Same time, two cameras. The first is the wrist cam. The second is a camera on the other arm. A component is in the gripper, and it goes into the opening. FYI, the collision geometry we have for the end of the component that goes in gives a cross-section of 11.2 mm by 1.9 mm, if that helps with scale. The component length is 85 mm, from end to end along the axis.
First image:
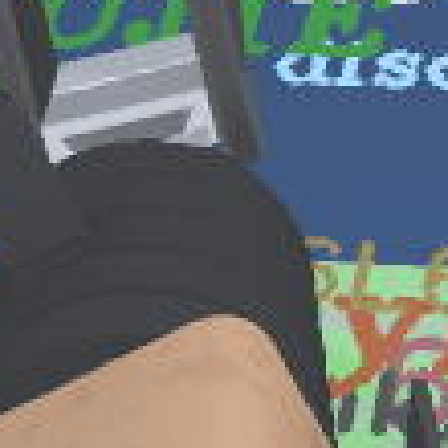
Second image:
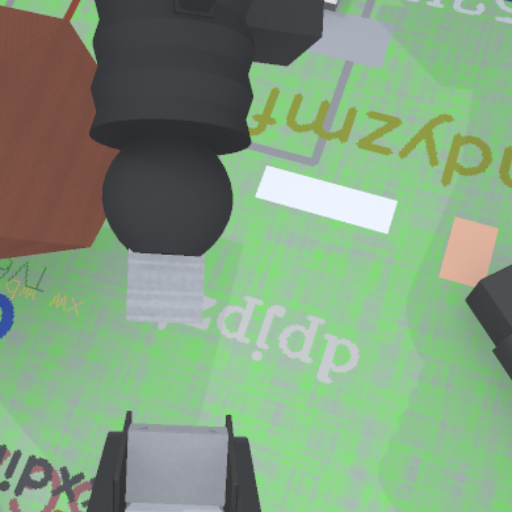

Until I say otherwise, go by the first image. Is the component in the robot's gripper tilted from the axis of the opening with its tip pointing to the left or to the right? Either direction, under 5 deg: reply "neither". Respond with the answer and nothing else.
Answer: neither
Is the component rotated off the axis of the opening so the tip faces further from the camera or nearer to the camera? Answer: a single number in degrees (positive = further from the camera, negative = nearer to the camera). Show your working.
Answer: If it were straight, the component would be seen about 17° from end-on
It's seen about 20° from end-on
Its rear end leans 20 - 17 = 3° further from the camera, so its tip points nearer to the camera
=> -3
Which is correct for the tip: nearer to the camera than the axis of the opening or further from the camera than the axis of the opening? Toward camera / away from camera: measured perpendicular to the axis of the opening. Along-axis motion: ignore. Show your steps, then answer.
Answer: The first image: tip at (151,164), opening at (129,134)
The second image: tip at (163,322), opening at (178,429)
Let g be the gap along the axis, d the offset away from the first image's camera, and s the offset to the right in the first image
s ≈ 2.1 mm
In the first image it looks 2.0 mm out along the axis: 0.28 g + 0.96 d - 0.02 s = 2.0
In the second image it looks 15.2 mm out along the axis: 0.97 g + 0.22 d + 0.09 s = 15.2
Solving: g = 16.1 mm, d = -2.6 mm
=> nearer
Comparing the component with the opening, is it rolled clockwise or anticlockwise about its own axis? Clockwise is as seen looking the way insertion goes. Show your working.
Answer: Across its tip, its midline runs from (95,192) to (207,136)
Matched to the opening, that would run from (90,179) to (213,149)
So it's rolled about 13° anticlockwise
=> anticlockwise
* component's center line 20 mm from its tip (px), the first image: (147,262)
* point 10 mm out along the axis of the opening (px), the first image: (124,168)
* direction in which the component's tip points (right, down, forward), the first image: [-0.03, -0.30, 0.95]
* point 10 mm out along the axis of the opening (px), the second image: (181,362)
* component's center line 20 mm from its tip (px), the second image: (168,183)
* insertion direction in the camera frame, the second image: [-0.05, 0.99, 0.11]
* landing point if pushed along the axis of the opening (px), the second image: (158,430)
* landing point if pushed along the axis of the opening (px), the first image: (158,111)
